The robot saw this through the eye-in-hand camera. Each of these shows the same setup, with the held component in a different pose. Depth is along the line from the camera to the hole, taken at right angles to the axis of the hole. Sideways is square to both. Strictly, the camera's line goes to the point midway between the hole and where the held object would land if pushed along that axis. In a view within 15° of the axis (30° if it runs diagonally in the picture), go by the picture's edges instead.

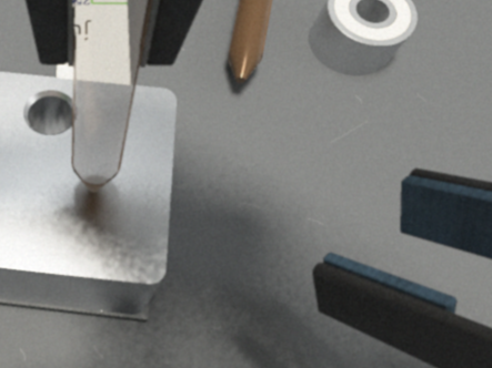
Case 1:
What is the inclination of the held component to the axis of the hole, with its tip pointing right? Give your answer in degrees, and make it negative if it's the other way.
-0.4
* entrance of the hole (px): [50, 112]

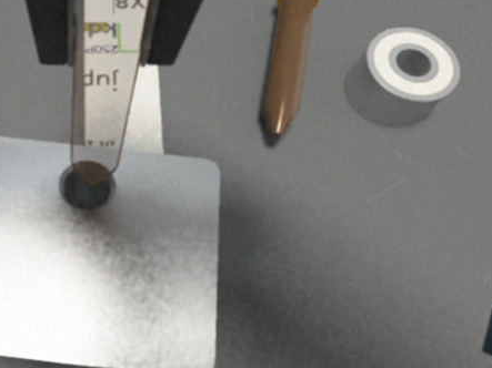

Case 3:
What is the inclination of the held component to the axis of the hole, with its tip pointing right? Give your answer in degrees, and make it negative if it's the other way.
-0.5
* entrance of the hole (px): [87, 185]

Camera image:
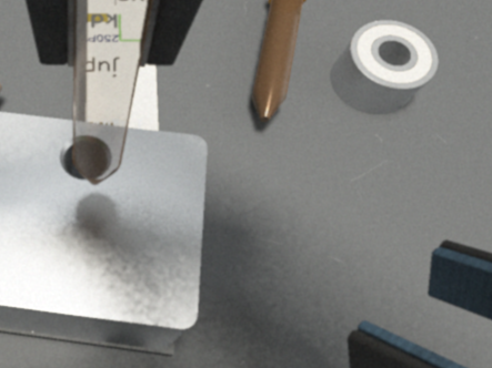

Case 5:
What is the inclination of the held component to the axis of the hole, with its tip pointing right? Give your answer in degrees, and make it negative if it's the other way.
0.0
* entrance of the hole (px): [85, 157]

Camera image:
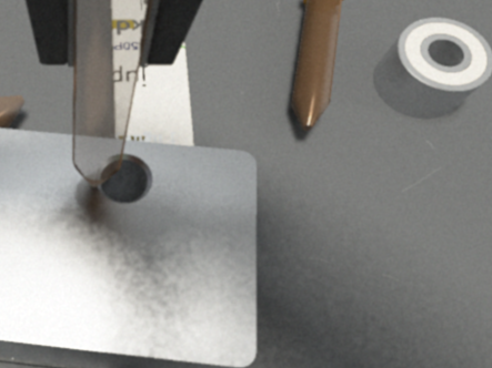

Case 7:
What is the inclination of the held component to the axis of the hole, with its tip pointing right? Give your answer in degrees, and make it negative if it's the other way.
-1.1
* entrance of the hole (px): [124, 178]

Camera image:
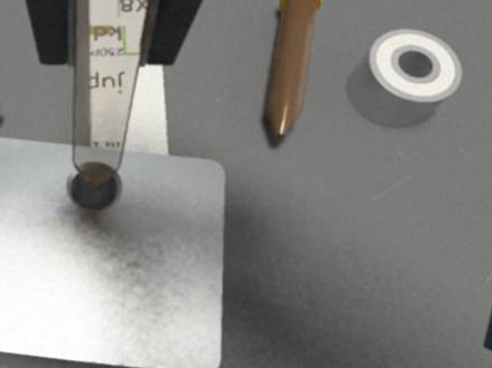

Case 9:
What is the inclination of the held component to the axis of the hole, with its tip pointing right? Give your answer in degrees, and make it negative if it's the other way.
0.0
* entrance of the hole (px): [94, 186]

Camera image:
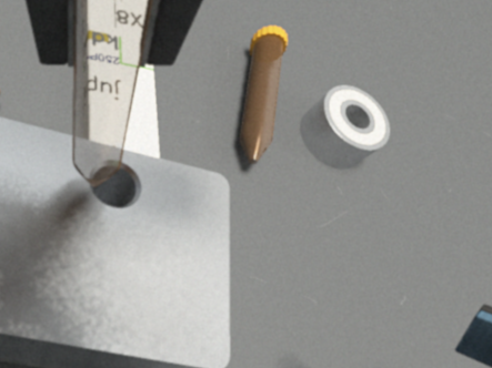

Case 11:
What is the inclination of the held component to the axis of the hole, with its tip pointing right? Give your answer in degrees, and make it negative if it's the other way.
11.5
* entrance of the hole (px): [115, 183]

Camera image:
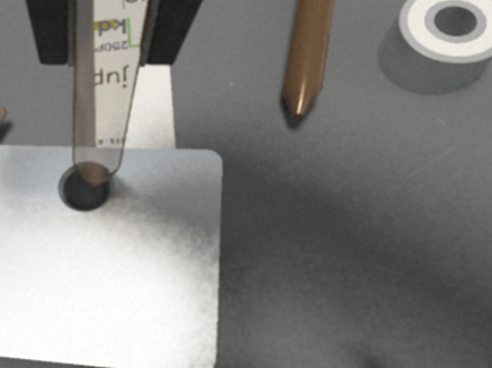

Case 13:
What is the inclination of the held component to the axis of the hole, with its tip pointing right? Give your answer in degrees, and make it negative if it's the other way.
-8.2
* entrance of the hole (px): [85, 186]

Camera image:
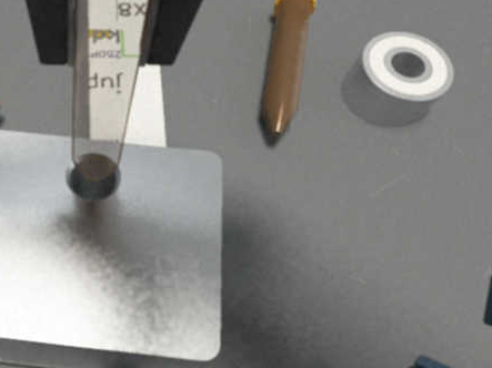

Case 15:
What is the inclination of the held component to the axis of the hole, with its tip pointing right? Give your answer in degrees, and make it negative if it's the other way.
-0.6
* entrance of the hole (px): [93, 176]
